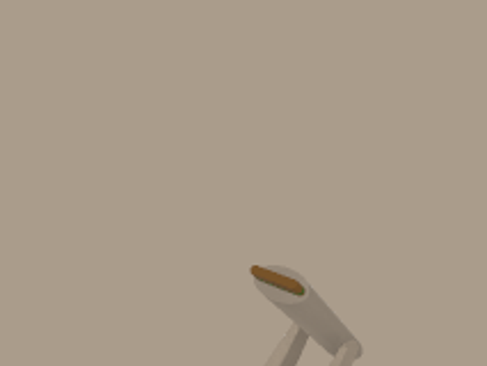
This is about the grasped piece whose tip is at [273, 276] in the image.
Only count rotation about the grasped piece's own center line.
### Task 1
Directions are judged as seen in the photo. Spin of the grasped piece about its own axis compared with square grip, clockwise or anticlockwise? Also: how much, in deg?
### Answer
anticlockwise, 19°
